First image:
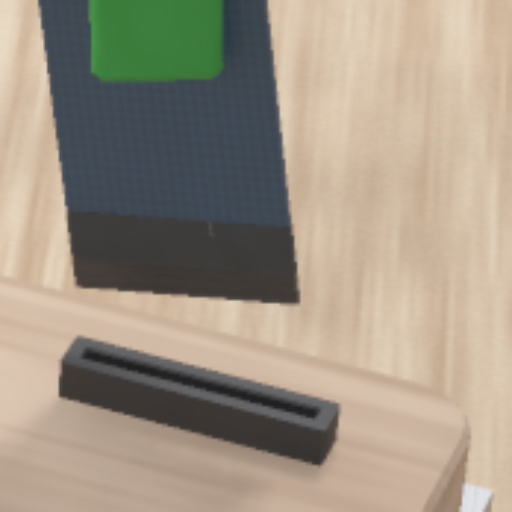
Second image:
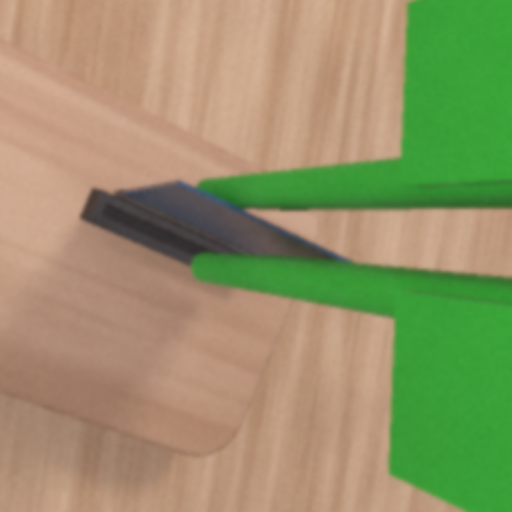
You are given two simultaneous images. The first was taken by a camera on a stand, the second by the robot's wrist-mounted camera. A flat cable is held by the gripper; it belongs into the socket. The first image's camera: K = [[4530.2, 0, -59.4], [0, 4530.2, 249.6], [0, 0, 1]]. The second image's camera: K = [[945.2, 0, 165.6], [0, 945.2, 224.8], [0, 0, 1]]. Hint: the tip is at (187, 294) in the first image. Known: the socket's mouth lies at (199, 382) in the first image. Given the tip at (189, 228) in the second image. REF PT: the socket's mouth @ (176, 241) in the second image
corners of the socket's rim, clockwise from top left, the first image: (87, 348), (319, 408), (313, 417), (82, 356)
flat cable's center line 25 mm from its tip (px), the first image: (163, 99)
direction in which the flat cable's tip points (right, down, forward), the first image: [0.13, 0.88, 0.45]
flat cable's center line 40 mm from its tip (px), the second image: (268, 231)
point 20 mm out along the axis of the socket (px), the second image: (226, 258)
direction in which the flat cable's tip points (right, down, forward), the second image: [-0.22, -0.01, 0.98]
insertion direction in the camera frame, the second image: [-0.38, -0.12, 0.92]
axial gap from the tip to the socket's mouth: 9.9 mm
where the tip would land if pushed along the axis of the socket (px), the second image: (165, 221)
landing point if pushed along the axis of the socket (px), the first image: (180, 364)

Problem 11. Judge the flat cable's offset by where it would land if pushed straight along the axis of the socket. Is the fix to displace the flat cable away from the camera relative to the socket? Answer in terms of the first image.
No

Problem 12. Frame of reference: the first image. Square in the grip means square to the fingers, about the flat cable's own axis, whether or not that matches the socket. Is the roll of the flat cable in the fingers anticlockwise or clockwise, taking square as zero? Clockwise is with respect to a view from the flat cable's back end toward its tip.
clockwise

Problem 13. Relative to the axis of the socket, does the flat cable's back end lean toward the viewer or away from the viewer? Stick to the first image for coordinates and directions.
away

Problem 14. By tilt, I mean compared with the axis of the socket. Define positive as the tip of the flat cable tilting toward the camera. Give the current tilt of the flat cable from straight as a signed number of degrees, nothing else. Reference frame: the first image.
5

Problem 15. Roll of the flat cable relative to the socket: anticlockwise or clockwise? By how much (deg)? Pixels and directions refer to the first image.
clockwise, 1°

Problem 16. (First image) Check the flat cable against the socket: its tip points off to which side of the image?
Right

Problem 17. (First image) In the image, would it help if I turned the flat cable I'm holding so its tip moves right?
No
